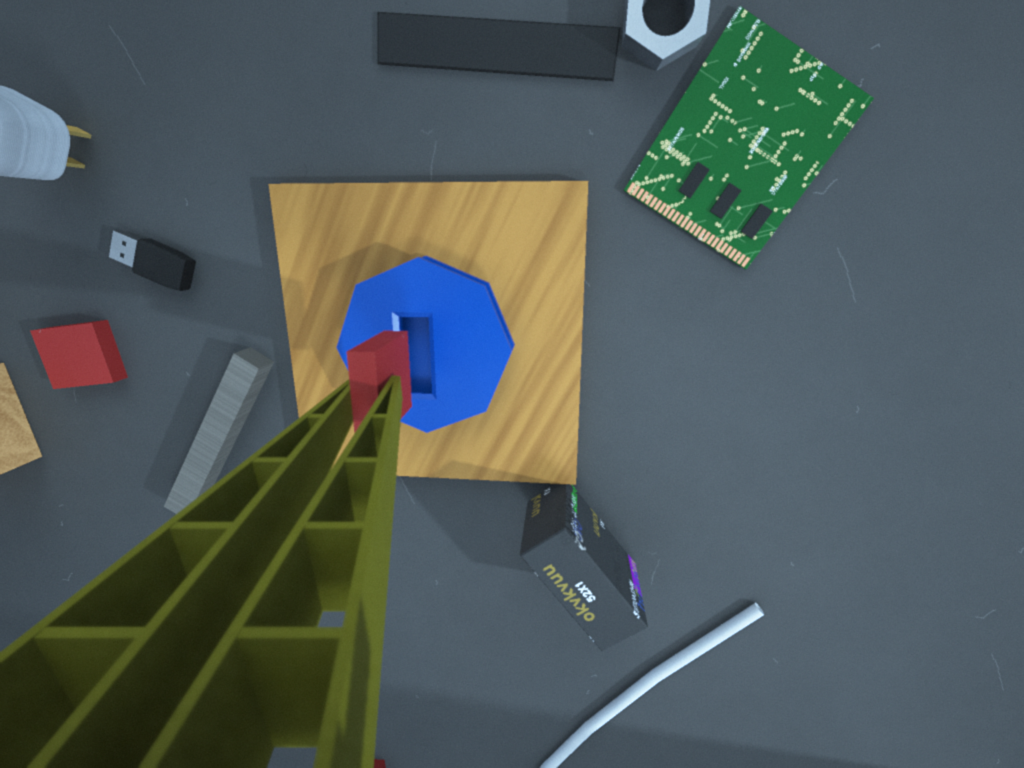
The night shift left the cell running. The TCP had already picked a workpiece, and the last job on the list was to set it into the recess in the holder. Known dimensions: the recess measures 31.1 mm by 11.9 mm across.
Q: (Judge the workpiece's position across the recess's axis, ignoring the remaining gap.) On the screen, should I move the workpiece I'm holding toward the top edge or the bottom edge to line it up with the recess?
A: bottom
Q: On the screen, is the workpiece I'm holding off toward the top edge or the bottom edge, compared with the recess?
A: top
